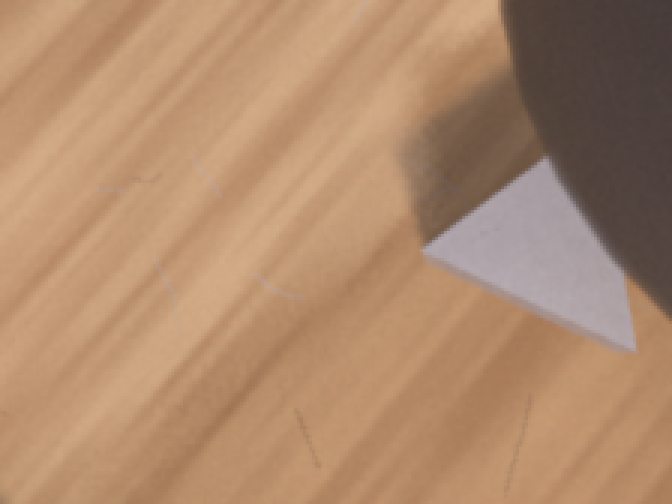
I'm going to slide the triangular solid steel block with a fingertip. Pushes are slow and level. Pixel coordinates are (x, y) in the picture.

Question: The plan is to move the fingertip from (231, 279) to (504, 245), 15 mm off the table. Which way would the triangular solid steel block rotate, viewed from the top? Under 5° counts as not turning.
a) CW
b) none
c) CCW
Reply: b
